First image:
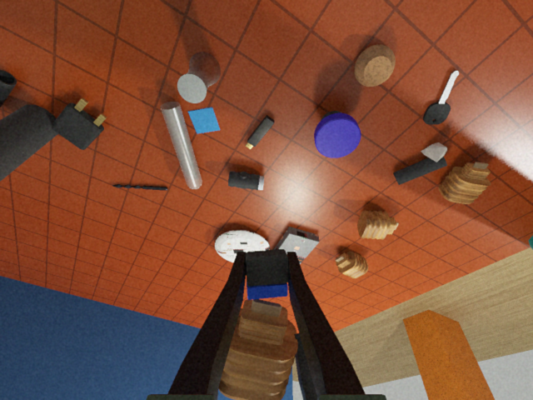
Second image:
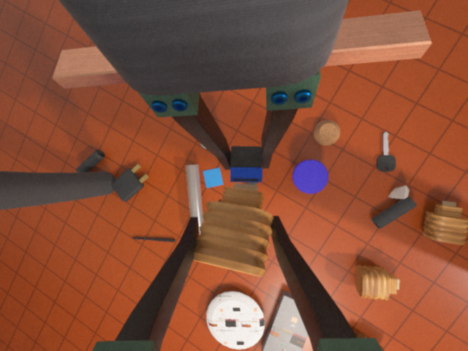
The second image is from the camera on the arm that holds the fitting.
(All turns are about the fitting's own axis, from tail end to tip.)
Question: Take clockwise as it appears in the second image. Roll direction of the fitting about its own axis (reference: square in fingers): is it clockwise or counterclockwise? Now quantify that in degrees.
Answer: counterclockwise, 12°
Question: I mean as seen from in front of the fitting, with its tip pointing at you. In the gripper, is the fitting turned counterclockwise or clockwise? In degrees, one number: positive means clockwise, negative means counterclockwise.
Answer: 12
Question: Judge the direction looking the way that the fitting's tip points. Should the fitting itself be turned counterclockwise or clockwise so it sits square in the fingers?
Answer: clockwise
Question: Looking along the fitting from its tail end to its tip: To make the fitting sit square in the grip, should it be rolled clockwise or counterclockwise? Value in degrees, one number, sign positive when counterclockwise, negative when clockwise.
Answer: -12
